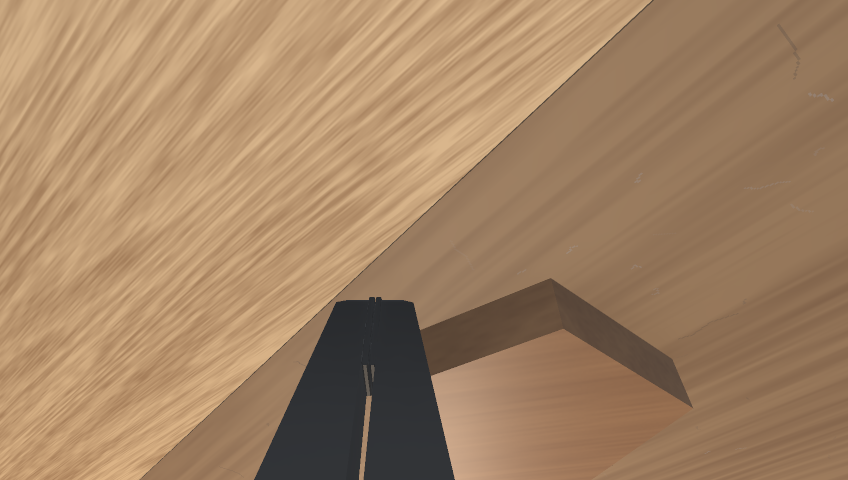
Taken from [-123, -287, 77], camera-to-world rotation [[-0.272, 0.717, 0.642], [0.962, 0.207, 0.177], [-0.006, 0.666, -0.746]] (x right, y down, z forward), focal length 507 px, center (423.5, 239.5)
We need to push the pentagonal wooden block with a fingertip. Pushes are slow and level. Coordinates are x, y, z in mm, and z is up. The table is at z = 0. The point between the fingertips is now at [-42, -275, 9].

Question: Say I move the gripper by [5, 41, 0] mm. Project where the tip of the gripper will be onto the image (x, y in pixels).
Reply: [550, 360]

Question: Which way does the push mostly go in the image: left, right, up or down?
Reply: right

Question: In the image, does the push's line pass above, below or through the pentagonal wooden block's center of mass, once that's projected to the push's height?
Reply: Above it

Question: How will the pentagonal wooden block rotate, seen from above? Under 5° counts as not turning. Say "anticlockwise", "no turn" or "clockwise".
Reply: clockwise

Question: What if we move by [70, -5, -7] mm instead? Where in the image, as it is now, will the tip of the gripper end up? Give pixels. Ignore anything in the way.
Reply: [315, 435]

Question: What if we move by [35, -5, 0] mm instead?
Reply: [328, 398]
